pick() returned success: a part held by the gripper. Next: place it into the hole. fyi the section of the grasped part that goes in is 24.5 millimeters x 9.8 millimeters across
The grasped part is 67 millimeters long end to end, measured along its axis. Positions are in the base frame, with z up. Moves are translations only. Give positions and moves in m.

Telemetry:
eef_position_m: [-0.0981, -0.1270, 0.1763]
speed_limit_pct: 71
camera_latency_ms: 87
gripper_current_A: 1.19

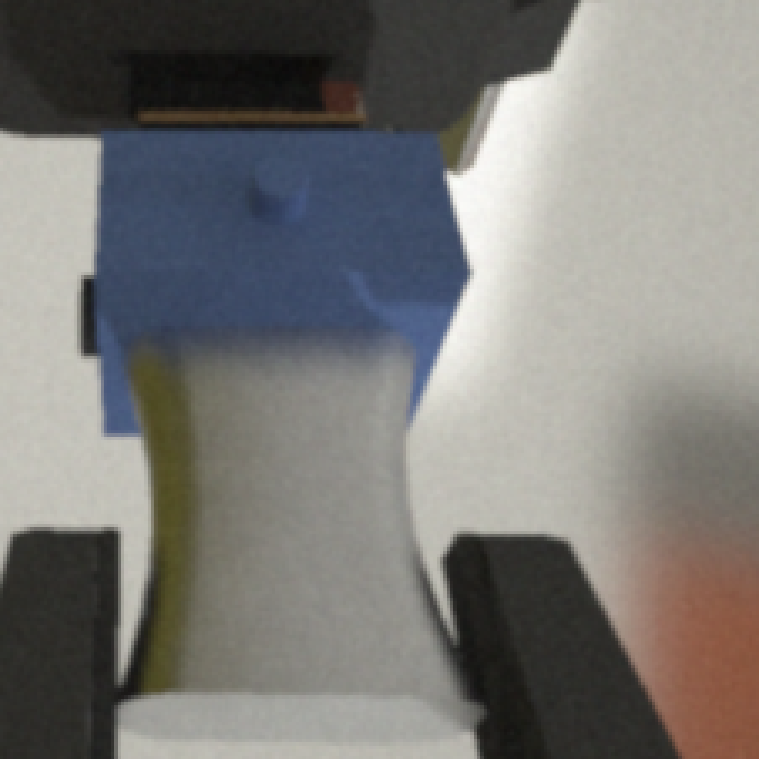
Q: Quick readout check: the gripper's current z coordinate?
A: 0.1763 m
